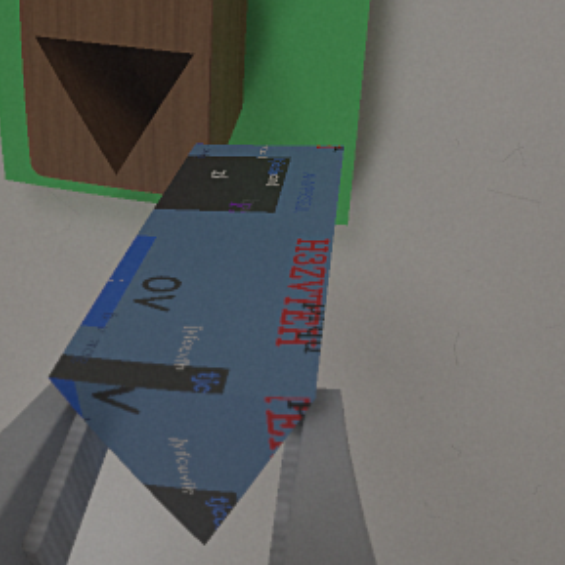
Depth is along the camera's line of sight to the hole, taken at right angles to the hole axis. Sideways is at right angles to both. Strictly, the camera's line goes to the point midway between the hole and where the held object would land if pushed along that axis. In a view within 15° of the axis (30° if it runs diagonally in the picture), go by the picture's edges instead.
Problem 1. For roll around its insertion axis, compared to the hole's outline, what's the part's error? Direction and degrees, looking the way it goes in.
Counterclockwise 6°
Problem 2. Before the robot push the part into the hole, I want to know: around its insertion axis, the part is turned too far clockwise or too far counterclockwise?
Too far counterclockwise
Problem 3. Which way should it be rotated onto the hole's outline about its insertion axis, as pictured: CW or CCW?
CW
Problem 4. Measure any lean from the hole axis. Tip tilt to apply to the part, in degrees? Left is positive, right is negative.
+3°
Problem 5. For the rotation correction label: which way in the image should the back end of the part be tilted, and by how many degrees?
Right, 3°
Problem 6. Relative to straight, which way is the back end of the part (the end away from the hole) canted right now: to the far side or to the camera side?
Camera side
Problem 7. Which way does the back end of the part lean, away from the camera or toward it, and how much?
Toward the camera, 6 degrees.
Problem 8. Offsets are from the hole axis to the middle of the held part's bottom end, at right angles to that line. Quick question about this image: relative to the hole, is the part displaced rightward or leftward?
It's displaced rightward.
